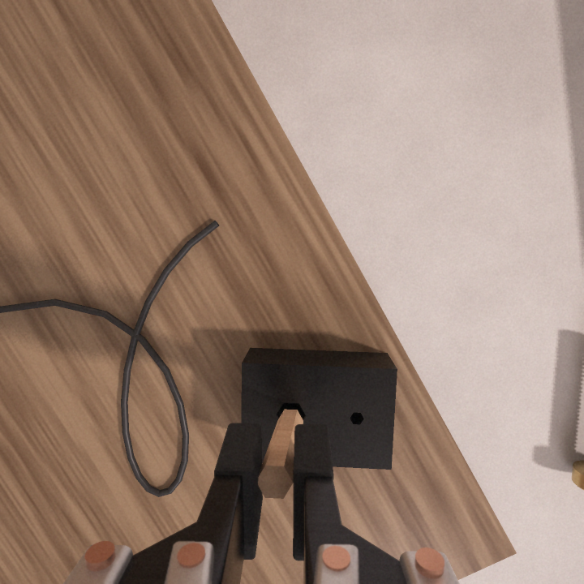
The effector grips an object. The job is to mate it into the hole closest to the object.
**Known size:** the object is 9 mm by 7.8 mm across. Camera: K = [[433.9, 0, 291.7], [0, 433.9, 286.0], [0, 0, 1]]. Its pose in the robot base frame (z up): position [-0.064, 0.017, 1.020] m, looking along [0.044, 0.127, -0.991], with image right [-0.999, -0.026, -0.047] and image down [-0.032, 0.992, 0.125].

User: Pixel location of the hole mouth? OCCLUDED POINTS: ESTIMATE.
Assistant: (291, 415)
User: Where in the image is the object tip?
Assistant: (290, 420)
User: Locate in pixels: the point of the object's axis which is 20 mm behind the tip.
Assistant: (285, 440)
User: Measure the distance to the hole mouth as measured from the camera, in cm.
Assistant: 16.2 cm
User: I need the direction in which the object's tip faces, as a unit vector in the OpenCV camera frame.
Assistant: [0.08, 0.00, 1.00]
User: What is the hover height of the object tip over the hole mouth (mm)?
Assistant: 2.6
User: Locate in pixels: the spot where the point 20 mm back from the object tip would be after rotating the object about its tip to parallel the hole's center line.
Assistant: (287, 448)
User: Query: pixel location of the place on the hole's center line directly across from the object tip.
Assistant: (290, 418)
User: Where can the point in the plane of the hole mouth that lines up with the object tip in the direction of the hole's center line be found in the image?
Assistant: (291, 417)
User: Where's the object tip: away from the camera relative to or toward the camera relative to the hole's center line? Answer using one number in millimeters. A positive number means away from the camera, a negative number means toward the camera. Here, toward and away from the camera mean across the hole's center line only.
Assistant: 0.7
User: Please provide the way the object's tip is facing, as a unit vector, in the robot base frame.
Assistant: [-0.03, 0.13, -0.99]
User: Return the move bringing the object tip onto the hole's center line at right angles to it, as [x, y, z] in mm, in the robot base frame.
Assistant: [0.0, -0.7, 0.0]
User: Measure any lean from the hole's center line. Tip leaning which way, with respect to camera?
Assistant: Away from the camera.
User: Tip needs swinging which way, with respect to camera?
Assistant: Toward the camera.
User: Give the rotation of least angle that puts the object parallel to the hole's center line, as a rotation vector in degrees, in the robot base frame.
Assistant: [-7, -2, 0]
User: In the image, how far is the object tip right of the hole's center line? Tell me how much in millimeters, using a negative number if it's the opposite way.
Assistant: 0.1
